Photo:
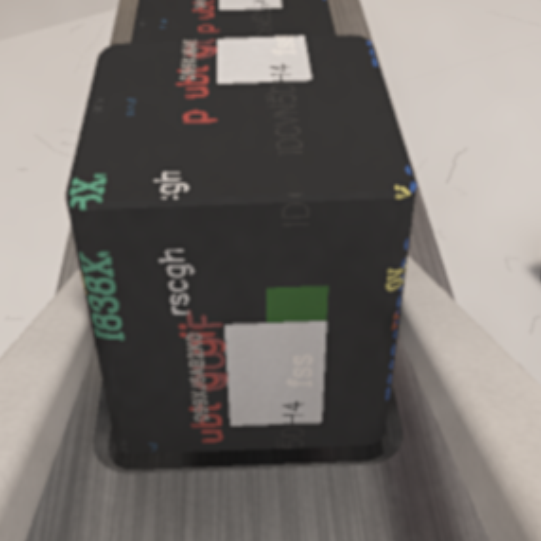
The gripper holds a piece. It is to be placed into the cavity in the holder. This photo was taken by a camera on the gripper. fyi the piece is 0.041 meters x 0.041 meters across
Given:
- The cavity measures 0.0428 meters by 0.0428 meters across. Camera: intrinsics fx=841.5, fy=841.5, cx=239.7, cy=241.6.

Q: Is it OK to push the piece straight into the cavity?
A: Yes. It's lined up and straight, so slide it straight in.
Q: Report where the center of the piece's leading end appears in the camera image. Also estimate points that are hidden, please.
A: (246, 350)
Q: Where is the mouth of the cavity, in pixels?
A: (244, 351)
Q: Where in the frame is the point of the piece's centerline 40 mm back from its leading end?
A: (239, 149)
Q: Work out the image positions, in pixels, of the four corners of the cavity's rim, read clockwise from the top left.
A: (127, 271), (356, 262), (393, 452), (103, 463)
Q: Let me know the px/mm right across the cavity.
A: 6.0
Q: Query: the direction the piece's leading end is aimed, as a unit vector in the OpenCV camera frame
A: [0.03, 0.77, 0.64]
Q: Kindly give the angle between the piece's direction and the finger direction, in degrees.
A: 68°
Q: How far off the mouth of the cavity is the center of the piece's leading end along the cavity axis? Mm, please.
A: 0.2 mm
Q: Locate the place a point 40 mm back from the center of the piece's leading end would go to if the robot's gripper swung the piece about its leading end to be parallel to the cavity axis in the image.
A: (239, 148)
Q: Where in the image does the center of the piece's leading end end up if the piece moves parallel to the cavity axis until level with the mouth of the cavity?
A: (246, 351)
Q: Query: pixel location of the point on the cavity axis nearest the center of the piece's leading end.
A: (244, 350)
